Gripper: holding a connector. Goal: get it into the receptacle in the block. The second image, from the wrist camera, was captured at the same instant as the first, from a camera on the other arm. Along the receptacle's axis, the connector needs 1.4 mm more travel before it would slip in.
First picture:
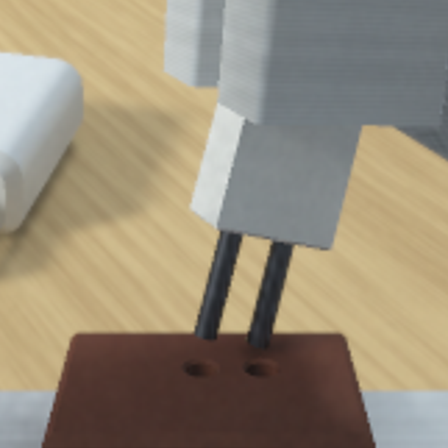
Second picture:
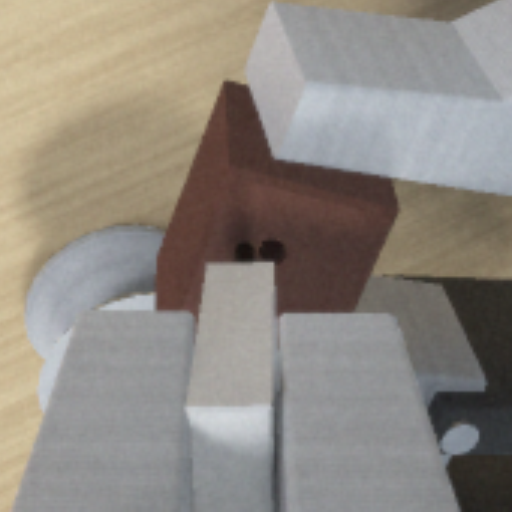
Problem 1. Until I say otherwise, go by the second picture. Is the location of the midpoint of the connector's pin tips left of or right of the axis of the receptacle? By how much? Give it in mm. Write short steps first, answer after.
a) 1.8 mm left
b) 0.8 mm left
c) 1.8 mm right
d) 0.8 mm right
Leading end at (246, 277), receptacle at (263, 272)
Gap along the axis ≈ 1.4 mm
Pushed straight in, it lands at (245, 267)
Its miss has a component of 17.7 px left
Scale that way ≈ 9.96 px/mm
Offset = 17.7 / 9.96 = 1.8 mm
Answer: a

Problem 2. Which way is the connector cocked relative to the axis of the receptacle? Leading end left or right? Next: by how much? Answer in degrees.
Right, 3 degrees

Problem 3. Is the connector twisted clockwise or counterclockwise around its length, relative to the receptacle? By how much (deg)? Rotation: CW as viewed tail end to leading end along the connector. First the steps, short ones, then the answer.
Across its leading end, its midline runs from (236, 277) to (255, 277)
Matched to the receptacle, that would run from (237, 274) to (255, 280)
So it's rolled about 21° counterclockwise
Answer: Counterclockwise, 21 degrees

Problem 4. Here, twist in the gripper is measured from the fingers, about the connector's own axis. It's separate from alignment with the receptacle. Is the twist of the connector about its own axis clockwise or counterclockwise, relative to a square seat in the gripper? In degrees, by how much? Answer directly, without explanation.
Counterclockwise, 3 degrees

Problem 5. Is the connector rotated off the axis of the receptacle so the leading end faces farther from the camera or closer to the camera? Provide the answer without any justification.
Farther

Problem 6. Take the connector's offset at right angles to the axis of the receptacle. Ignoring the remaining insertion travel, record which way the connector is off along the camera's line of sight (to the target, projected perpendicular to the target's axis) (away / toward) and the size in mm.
Toward, 0.8 mm

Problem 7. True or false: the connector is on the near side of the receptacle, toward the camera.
True
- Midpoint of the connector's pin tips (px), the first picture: (231, 340)
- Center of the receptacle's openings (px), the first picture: (231, 367)
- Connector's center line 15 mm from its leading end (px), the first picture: (275, 168)
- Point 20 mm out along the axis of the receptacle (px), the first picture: (231, 134)
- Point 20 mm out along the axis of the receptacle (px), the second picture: (278, 439)
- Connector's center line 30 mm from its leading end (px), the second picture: (234, 454)
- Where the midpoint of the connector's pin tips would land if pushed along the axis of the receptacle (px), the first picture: (231, 356)

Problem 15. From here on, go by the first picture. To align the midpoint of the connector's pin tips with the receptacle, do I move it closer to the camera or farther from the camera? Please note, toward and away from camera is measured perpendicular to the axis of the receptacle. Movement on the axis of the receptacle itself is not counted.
Closer

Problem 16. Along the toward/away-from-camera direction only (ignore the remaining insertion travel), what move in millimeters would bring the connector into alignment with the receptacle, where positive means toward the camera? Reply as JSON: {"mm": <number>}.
{"mm": 2.0}

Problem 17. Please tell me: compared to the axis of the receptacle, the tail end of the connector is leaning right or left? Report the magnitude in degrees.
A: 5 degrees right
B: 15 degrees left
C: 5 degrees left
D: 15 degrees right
D

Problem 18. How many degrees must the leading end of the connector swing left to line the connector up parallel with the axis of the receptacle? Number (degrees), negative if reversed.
-15

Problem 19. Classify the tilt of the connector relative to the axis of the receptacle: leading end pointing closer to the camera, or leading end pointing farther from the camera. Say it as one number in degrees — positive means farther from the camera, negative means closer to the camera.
-10

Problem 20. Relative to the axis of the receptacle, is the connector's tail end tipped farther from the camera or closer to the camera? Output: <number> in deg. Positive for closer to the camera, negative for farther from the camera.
-10
